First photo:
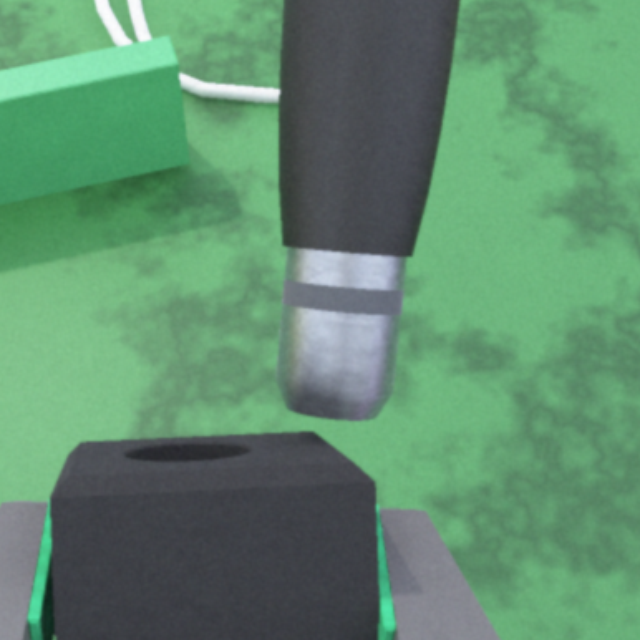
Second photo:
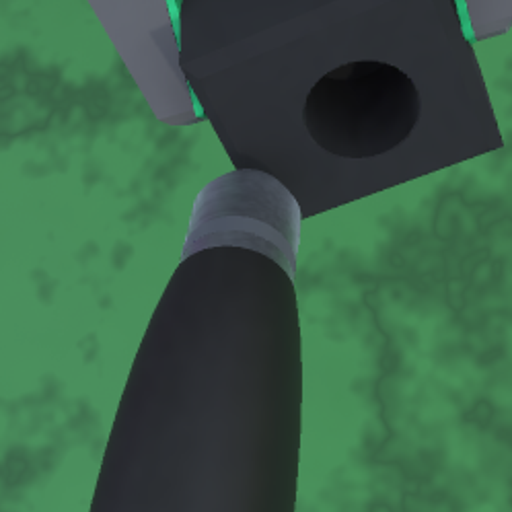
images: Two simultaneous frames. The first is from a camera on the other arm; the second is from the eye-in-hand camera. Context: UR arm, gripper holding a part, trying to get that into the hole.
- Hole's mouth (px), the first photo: [187, 451]
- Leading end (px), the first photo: [331, 411]
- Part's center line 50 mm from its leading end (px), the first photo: [367, 34]
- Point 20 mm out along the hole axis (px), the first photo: [181, 295]
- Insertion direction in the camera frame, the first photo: [0.04, 1.00, 0.03]
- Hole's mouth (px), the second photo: [361, 111]
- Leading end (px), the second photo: [249, 204]
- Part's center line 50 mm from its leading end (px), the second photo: [204, 448]
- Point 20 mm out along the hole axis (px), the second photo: [376, 196]
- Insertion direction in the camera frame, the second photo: [0.02, -0.68, 0.74]
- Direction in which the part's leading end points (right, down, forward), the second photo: [0.16, -0.65, 0.74]
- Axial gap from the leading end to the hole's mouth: 4 mm
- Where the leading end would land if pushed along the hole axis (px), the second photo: [248, 189]
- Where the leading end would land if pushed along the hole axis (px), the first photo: [332, 438]

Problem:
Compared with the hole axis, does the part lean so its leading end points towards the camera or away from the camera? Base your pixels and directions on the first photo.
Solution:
Away

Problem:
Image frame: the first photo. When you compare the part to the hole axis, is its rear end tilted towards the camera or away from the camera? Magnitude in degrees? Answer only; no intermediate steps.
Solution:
Towards, 4°

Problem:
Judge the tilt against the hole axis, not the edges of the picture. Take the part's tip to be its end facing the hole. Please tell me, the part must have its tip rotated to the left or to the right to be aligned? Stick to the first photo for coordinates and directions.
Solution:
To the right.

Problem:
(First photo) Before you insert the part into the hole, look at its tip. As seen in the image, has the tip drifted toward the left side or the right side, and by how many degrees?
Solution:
The left side, 7 degrees

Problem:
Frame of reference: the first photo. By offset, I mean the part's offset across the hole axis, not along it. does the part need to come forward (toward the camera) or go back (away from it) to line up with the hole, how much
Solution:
forward, 8 mm

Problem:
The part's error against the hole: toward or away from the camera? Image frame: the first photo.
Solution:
Away

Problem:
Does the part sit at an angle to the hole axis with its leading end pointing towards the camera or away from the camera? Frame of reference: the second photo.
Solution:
Away

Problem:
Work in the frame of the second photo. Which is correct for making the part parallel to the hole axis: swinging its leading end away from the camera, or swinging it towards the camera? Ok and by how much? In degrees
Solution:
Towards, 3°
